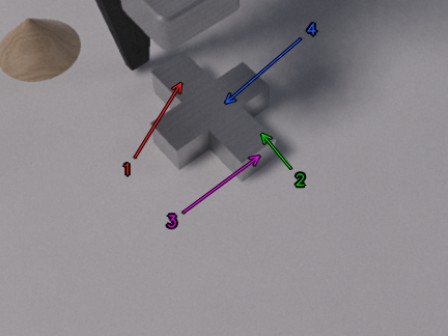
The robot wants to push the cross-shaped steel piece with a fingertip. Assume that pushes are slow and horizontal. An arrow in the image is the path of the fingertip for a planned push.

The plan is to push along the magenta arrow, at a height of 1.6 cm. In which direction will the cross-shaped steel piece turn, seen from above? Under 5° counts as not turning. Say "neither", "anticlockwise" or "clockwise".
anticlockwise

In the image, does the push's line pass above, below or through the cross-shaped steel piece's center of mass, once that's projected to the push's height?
Below it

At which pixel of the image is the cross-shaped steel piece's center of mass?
[211, 114]

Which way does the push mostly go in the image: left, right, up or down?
right

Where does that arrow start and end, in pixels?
From [183, 212] to [258, 156]
